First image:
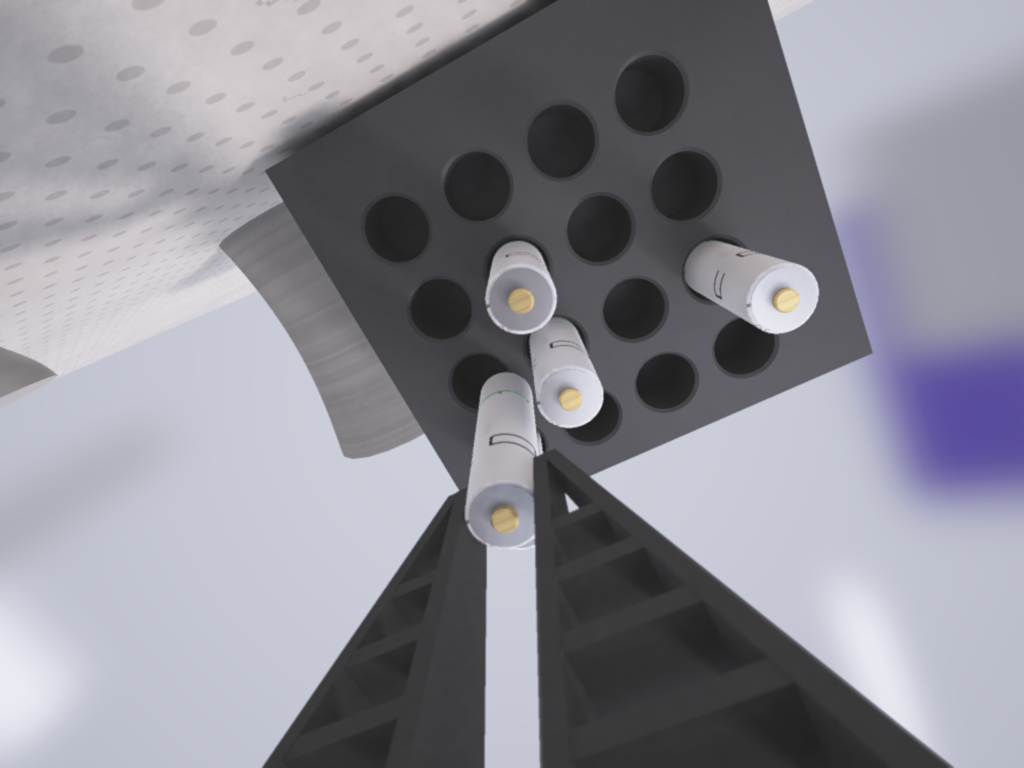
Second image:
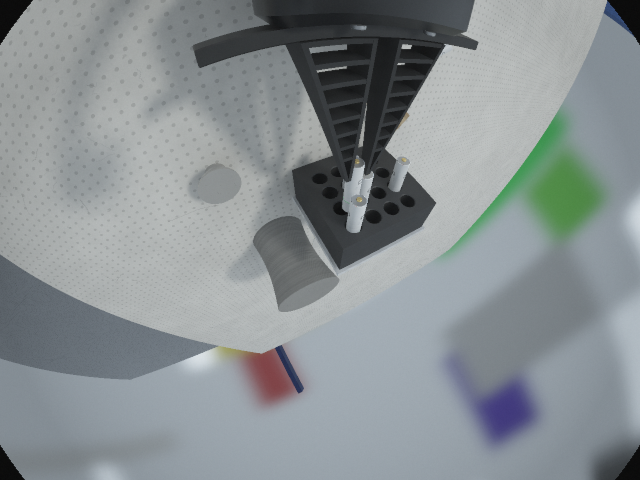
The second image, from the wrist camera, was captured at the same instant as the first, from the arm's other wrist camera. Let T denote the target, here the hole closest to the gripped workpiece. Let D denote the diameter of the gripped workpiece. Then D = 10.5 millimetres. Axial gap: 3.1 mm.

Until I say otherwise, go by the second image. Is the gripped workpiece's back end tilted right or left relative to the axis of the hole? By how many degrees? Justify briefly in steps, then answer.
Tip at [349, 207]
30 mm back along its center line: [353, 178]
If it were straight, that would be at [353, 178]
The difference has a component of 0.0 px right
At about 1.6 px/mm, that's 0.0 / 1.6 = 0.0 mm
Its back end leans asin(0.0 / 30) = 0° that way
Final answer: 0°

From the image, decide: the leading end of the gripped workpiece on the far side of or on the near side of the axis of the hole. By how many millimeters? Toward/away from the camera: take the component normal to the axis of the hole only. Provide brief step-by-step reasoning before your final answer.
The second image: tip at [349, 207], hole at [341, 207]
The first image: tip at [506, 396], hole at [480, 383]
Let g be the gap along the axis, d the offset away from the second image's camera, and s the offset to the right in the second image
s ≈ 5.6 mm
In the second image it looks 1.3 mm out along the axis: 0.6 g + 0.8 d - 0.02 s = 1.3
In the first image it looks 1.9 mm out along the axis: 0.34 g - 0.94 d + 0.04 s = 1.9
Solving: g = 3.2 mm, d = -0.6 mm
Final answer: 0.6 mm to the near side

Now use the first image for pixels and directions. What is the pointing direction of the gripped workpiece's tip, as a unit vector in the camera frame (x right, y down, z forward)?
[0.00, -0.34, 0.94]

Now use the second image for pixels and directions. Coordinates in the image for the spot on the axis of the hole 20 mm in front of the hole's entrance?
[343, 190]

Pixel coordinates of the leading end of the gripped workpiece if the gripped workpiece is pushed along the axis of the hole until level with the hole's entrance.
[348, 209]

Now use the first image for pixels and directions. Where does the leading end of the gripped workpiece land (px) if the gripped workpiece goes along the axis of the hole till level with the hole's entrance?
[506, 390]
